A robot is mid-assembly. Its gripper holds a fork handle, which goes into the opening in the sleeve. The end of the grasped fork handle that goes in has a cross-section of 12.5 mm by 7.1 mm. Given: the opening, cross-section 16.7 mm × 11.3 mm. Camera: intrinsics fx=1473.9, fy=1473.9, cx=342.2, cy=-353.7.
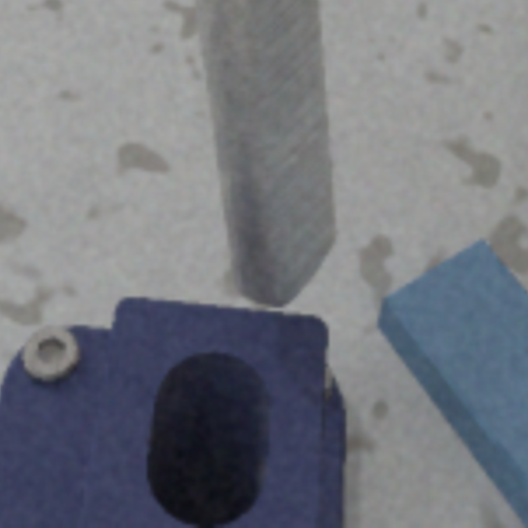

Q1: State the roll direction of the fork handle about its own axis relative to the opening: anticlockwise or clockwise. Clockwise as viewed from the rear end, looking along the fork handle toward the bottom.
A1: Clockwise

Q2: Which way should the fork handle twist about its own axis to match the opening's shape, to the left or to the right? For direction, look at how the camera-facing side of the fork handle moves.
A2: Right

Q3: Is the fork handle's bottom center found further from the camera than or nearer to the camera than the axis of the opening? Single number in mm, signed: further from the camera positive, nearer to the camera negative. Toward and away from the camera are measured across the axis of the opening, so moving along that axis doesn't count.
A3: 16

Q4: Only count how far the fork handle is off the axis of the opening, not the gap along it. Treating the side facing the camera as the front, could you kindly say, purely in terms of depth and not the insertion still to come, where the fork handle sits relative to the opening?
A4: Behind it

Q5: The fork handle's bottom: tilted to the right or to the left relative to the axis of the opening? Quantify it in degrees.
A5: 10° right

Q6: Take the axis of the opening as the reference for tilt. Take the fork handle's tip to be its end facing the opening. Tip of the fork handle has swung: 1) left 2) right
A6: 2
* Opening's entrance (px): [210, 435]
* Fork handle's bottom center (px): [287, 277]
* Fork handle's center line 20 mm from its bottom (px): [274, 146]
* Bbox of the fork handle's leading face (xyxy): [256, 247, 318, 307]
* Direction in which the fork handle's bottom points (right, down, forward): [0.05, 0.85, 0.53]
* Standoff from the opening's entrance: 3 mm
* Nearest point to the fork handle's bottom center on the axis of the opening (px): [213, 416]
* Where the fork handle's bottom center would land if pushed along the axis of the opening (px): [284, 296]
